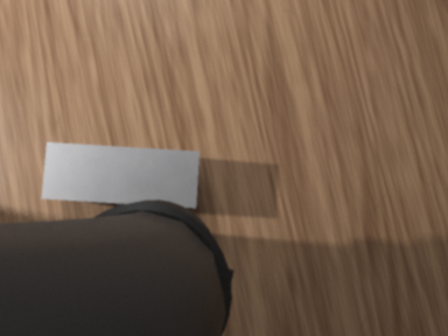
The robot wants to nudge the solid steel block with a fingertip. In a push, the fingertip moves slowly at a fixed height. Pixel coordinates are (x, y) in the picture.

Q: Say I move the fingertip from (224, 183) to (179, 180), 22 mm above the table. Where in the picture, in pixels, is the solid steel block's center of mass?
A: (126, 176)

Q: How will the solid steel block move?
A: It slides along with almost no turn.
